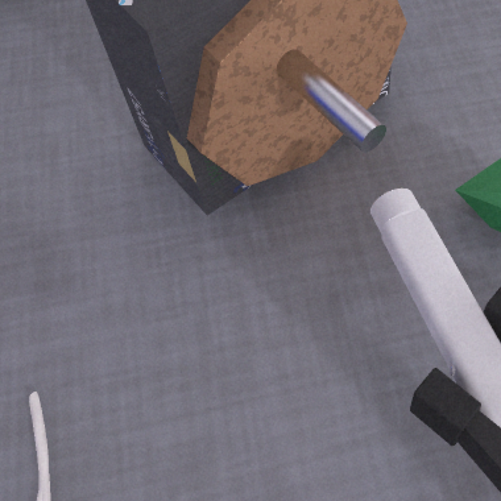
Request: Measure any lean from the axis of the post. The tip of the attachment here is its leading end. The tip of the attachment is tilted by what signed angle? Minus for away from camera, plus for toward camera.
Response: -10.1°

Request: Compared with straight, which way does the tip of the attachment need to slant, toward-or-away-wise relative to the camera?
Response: Toward the camera

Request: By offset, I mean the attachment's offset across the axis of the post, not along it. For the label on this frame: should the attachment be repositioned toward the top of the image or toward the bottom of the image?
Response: Top

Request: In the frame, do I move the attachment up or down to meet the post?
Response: up

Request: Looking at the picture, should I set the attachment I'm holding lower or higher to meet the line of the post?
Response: higher

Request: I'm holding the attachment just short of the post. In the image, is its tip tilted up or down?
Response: Up

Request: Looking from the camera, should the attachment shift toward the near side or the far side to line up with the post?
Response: Near side

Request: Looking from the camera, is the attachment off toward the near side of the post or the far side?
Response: Far side

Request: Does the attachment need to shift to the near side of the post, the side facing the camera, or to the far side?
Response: near
